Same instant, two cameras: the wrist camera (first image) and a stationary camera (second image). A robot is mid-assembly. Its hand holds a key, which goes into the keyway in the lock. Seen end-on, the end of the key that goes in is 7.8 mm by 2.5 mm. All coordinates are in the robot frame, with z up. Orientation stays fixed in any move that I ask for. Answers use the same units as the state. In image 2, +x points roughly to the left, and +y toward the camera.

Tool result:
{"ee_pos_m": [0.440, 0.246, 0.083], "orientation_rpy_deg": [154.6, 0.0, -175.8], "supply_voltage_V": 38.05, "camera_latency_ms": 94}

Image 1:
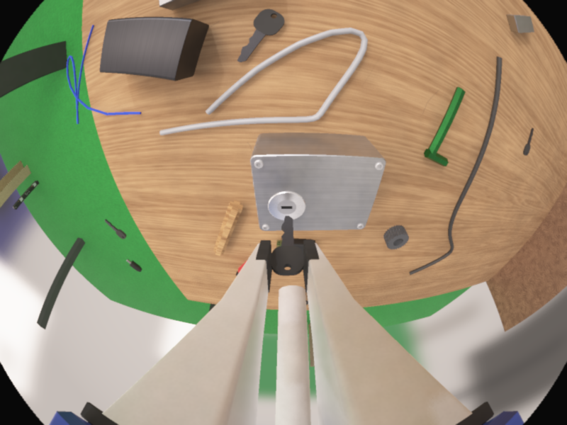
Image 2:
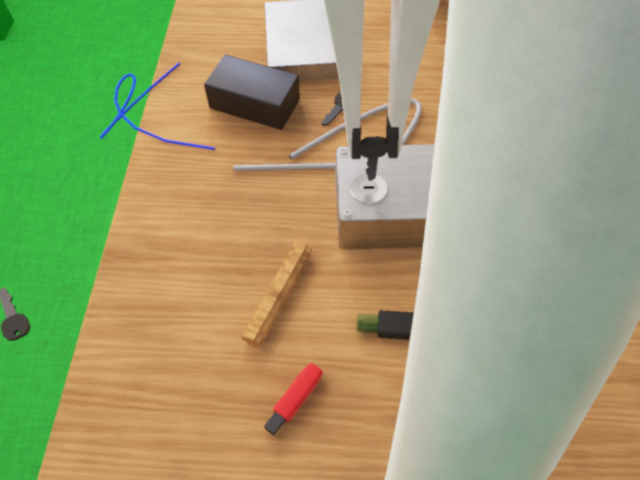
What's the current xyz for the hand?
[0.440, 0.246, 0.083]
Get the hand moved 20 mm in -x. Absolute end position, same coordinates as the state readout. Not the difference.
[0.420, 0.246, 0.083]
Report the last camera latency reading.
94 ms
